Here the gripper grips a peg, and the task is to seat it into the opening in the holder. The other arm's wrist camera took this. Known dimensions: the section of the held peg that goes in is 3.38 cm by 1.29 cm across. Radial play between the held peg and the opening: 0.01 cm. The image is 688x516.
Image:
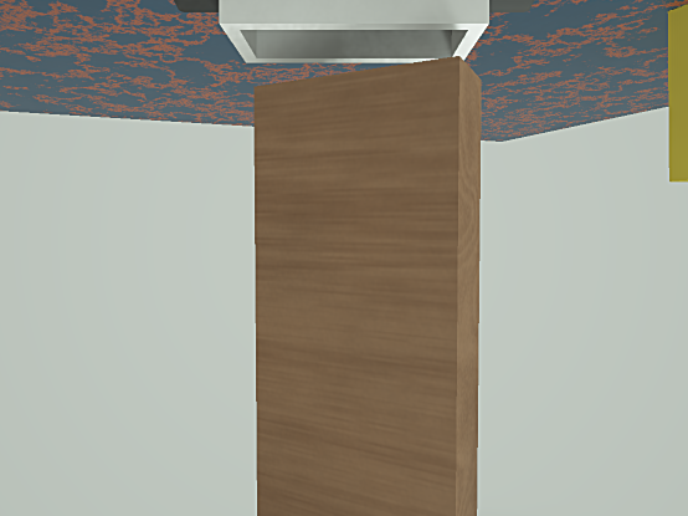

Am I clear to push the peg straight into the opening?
No. Twist the peg 27° clockwise, as seen from its back end. Shift the peg 0.17 cm left and 0.18 cm to the far side. Then guide it straight in.
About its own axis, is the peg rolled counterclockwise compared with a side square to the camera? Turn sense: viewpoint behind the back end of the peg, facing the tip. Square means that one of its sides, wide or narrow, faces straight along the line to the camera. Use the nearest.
yes
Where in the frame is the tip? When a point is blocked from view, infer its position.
(364, 83)
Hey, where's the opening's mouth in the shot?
(354, 45)
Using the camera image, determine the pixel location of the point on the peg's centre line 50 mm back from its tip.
(364, 395)
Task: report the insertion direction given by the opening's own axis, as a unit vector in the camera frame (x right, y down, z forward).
[0.00, -1.00, -0.04]
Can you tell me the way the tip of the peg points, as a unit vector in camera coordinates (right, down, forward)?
[0.00, -1.00, -0.04]
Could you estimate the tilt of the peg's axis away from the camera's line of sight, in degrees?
75°
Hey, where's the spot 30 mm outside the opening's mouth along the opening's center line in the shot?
(354, 231)
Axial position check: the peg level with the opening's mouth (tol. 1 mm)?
no
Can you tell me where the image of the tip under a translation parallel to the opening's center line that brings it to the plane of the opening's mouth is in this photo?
(364, 41)
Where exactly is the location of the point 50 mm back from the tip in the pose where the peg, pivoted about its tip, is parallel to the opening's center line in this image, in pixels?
(364, 395)
